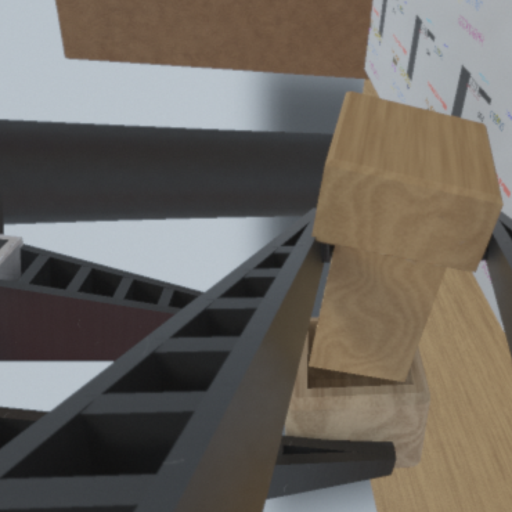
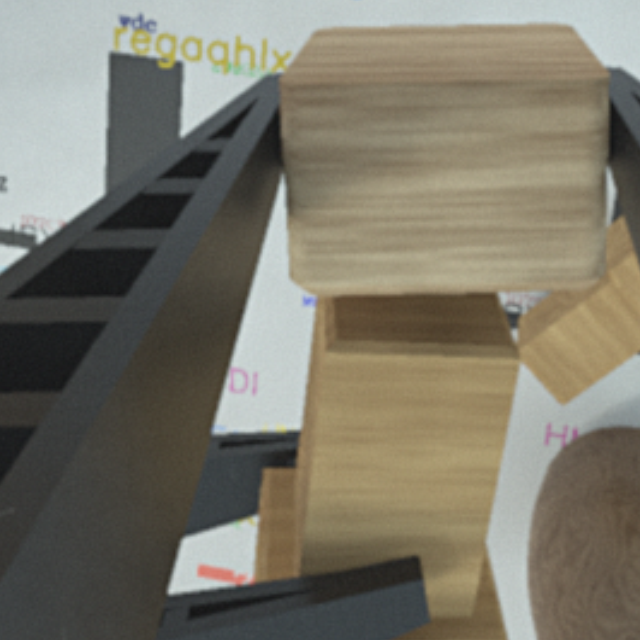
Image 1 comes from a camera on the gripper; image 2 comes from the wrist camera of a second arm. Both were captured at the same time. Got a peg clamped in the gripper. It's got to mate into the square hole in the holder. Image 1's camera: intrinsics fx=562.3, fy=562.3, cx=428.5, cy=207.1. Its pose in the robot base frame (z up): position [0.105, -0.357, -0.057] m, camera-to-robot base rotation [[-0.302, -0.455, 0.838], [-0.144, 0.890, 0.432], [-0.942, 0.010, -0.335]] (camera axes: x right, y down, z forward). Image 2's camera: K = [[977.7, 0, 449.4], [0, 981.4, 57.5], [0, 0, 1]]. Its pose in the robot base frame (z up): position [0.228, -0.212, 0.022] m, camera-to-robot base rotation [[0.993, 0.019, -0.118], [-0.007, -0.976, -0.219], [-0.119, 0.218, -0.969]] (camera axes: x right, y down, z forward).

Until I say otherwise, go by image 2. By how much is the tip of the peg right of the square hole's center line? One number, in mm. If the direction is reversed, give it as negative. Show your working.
Leading end at [415, 293], square hole at [452, 237]
Gap along the axis ≈ 7.1 mm
Pushed straight in, it lands at [414, 238]
Its miss has a component of 37.8 px left
Scale that way ≈ 8.28 px/mm
Offset = 37.8 / 8.28 = 4.6 mm
So: -4.6

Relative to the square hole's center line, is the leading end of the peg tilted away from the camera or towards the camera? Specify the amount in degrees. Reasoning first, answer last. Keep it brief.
Leading end at [415, 293]
30 mm back along its center line: [385, 492]
If it were straight, that would be at [421, 512]
The difference has a component of 17.6 px away from the camera
At about 4.95 px/mm, that's 17.6 / 4.95 = 3.6 mm
Its rear end leans asin(3.6 / 30) = 7° that way, so its leading end points towards the camera
So: 7° towards

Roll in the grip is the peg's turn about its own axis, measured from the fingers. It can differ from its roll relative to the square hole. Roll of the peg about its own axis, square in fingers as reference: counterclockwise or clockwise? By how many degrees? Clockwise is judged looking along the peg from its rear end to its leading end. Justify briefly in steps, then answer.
Across its leading end, its midline runs from [333, 289] to [495, 297]
Square in the fingers, that would run from [333, 288] to [496, 298]
So it's rolled about 2° clockwise
So: 2° clockwise

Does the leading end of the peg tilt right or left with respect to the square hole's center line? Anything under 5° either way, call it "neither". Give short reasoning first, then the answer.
Leading end at [415, 293]
30 mm back along its center line: [385, 492]
If it were straight, that would be at [421, 512]
The difference has a component of 35.9 px left
At about 7.71 px/mm, that's 35.9 / 7.71 = 4.7 mm
Its rear end leans asin(4.7 / 30) = 9° that way, so its leading end points right
So: Right

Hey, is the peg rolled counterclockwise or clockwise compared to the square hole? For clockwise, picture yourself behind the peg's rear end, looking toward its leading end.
Clockwise
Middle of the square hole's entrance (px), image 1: [357, 350]
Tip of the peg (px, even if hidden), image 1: [360, 340]
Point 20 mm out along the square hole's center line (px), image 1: [363, 286]
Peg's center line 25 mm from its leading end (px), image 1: [382, 263]
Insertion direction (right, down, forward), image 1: [-0.12, 0.90, 0.43]
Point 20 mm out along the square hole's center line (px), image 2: [454, 389]
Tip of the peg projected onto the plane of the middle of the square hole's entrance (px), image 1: [358, 363]
